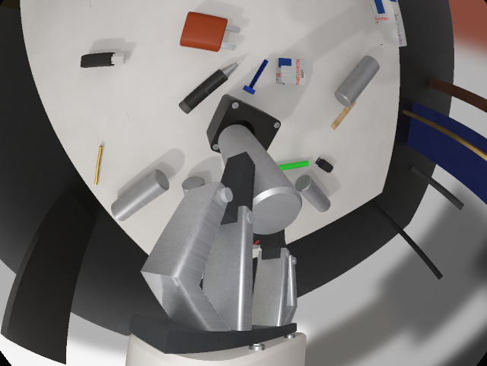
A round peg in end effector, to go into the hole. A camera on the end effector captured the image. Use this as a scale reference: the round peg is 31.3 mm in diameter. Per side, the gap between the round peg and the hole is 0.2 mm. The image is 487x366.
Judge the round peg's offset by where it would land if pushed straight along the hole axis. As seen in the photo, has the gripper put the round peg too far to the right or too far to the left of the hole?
It has put it too far to the left.
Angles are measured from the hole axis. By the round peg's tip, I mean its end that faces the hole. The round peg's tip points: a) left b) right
b
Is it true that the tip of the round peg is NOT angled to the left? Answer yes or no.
yes
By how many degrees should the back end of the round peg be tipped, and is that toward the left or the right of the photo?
2°, toward the right.
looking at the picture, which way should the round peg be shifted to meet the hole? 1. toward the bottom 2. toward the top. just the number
1
